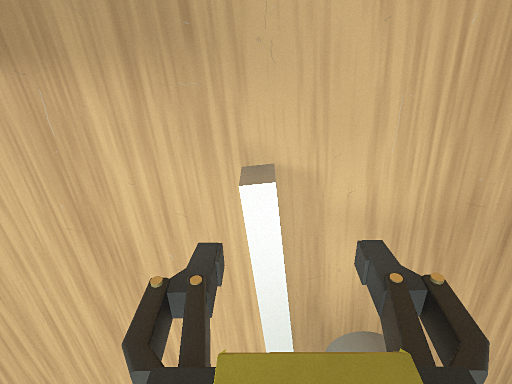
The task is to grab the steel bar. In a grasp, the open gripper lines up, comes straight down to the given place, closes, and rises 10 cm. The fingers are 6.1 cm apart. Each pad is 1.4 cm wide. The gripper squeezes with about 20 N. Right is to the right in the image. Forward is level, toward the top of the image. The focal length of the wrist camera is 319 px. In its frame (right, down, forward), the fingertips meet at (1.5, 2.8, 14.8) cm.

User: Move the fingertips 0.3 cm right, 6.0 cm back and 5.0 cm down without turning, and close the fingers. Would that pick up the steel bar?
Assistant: Yes.
